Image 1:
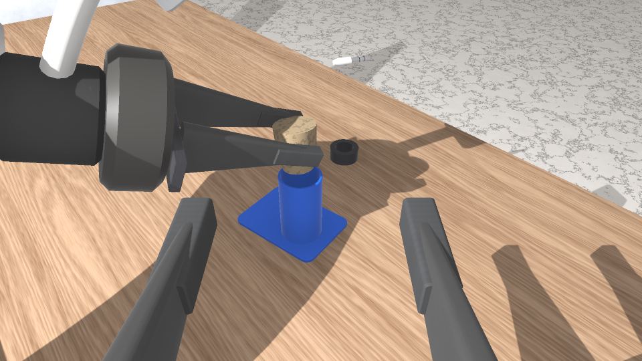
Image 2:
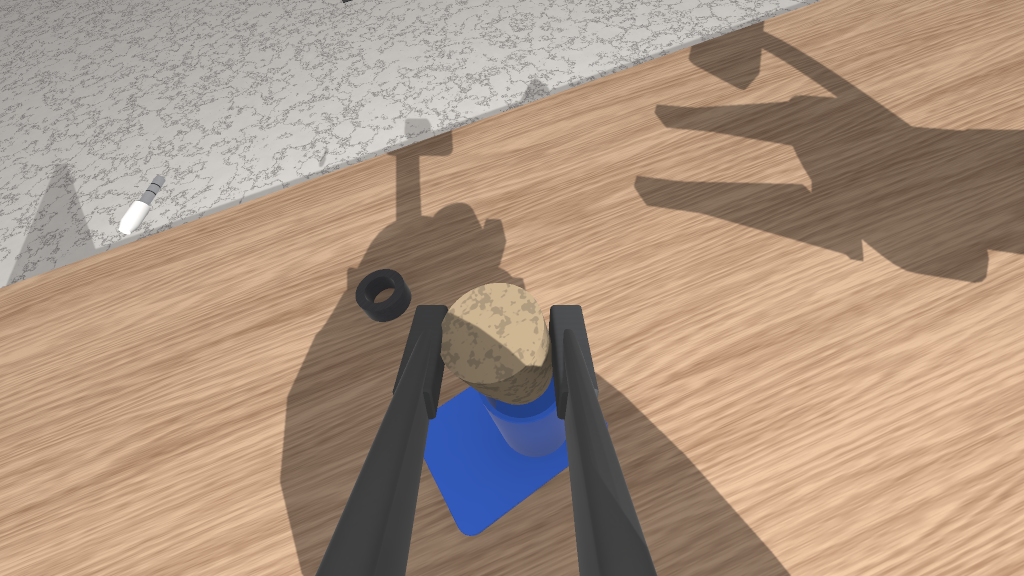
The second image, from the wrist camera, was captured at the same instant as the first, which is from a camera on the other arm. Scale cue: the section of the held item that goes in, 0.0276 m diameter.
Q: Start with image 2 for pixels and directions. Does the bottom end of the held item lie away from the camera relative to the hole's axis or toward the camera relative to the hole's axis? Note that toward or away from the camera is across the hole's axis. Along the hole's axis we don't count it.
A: Toward

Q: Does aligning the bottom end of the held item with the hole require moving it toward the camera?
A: No

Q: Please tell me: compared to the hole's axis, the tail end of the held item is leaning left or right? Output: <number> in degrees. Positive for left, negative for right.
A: 8

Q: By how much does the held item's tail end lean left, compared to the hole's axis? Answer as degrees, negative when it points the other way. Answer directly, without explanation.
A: 8
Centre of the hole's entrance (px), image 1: (300, 175)
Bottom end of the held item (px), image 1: (298, 166)
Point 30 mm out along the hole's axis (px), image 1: (299, 139)
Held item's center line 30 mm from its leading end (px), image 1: (294, 127)
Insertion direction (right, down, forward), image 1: [-0.01, 0.78, 0.62]
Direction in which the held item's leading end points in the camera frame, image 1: [0.05, 0.85, 0.52]
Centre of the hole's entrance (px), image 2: (522, 376)
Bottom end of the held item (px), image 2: (519, 371)
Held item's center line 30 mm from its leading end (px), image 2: (491, 332)
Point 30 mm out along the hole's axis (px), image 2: (510, 338)
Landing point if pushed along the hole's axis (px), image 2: (522, 379)
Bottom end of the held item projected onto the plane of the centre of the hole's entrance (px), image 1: (298, 175)

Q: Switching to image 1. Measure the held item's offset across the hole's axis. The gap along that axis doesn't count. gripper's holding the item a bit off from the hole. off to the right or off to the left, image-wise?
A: to the left

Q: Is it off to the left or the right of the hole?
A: left
